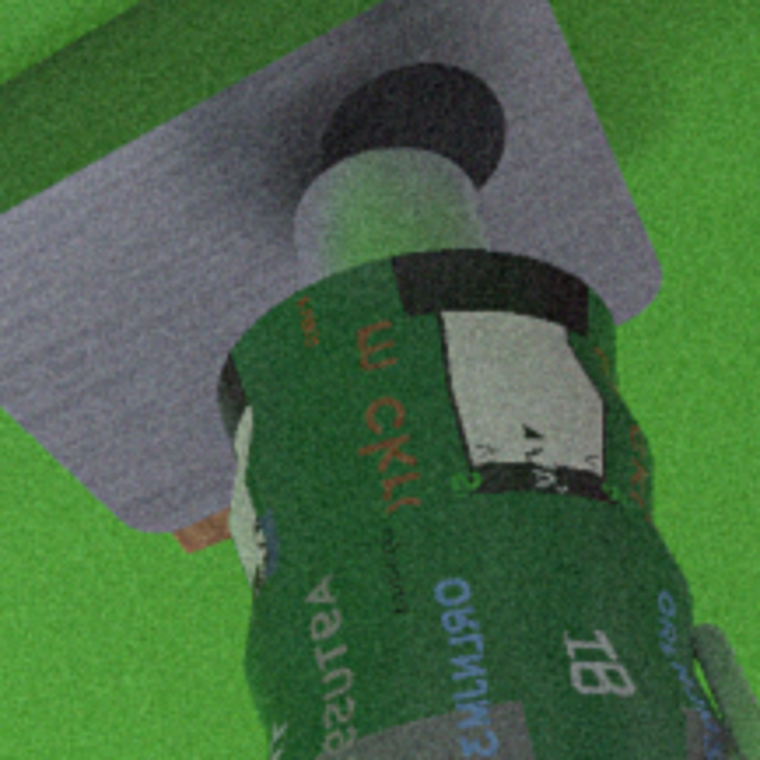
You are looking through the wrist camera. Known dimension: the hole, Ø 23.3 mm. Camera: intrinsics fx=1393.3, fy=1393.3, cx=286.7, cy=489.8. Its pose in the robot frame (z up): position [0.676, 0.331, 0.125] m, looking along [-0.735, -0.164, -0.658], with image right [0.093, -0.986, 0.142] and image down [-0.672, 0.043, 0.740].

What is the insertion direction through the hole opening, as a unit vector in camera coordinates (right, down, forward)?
[-0.14, -0.74, 0.66]
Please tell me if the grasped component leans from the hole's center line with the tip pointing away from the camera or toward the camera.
Toward
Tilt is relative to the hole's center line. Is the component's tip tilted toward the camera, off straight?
Yes.
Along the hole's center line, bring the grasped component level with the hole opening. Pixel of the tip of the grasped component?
[373, 177]
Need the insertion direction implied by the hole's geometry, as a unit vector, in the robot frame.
[0.00, 0.00, -1.00]
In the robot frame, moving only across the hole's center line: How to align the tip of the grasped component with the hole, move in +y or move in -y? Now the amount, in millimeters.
-y, 4.4 mm
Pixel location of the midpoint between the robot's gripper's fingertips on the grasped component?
[473, 716]
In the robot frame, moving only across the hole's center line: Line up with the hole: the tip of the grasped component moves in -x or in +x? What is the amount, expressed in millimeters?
+x, 4.2 mm
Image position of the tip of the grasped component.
[384, 211]
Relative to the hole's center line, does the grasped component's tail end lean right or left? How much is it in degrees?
Left, 5°
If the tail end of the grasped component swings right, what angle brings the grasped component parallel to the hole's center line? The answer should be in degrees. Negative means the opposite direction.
5
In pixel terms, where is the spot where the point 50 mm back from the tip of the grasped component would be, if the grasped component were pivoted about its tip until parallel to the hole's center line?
[480, 523]
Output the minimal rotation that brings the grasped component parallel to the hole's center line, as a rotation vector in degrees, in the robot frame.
[1, 11, 0]
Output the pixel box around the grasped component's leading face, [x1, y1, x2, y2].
[297, 147, 471, 268]
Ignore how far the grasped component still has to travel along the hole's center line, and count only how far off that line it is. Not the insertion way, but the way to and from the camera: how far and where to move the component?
2.1 mm closer to the camera
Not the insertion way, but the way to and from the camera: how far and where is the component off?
2.1 mm too far from the camera
